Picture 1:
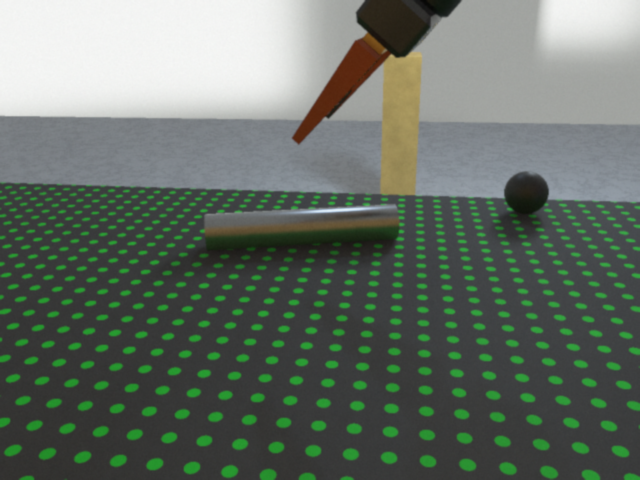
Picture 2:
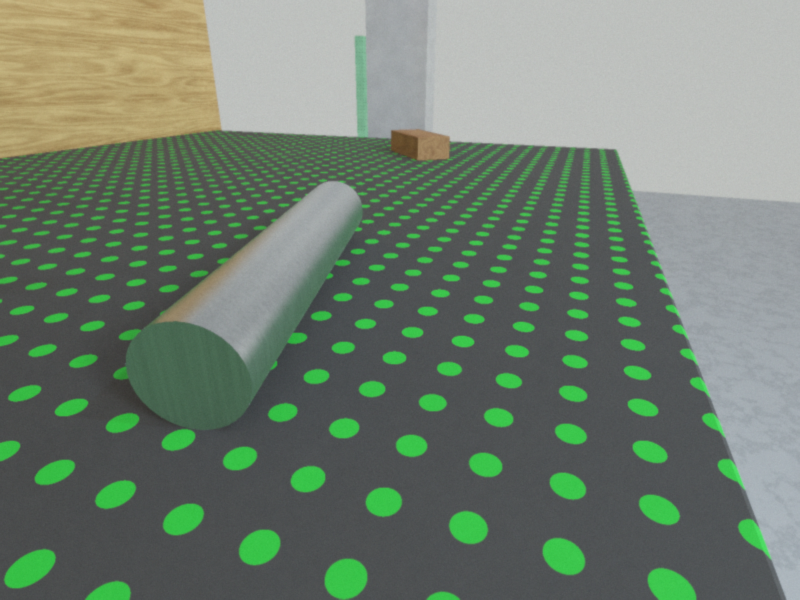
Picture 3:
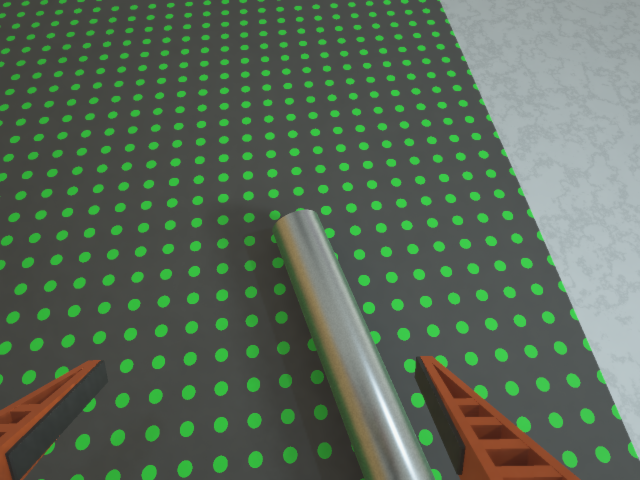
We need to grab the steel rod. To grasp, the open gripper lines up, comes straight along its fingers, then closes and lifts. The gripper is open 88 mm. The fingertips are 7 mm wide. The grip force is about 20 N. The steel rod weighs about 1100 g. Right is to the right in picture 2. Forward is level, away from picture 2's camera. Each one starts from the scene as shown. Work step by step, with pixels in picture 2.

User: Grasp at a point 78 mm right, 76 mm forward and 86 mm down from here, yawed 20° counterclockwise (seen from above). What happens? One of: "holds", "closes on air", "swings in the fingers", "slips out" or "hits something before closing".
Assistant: Open fingertips: (313, 194) and (476, 198)
Their height above the table: 26 mm
Way in: a finger hits the steel rod at (310, 193).
Answer: hits something before closing

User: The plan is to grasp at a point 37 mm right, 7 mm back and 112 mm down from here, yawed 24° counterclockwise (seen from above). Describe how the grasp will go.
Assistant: Open fingertips: (179, 301) and (397, 306)
Their height above the table: 1 mm
Way in: a finger hits the table at (173, 308).
Answer: A finger hits the table on the way in.
